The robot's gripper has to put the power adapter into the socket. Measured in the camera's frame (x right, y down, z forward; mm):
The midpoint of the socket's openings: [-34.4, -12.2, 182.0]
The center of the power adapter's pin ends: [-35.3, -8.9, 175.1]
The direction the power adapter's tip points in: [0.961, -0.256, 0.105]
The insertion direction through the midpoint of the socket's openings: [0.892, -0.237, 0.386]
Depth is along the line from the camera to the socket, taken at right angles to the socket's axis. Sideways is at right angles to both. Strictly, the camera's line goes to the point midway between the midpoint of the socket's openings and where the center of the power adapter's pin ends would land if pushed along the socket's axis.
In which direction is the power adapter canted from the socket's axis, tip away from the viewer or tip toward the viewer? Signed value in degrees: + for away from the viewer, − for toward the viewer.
-17
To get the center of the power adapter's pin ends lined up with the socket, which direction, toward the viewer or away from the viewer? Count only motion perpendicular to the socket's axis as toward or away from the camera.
away
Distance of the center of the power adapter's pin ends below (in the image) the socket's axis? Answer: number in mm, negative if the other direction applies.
2.3
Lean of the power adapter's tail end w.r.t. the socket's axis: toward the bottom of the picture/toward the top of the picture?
down
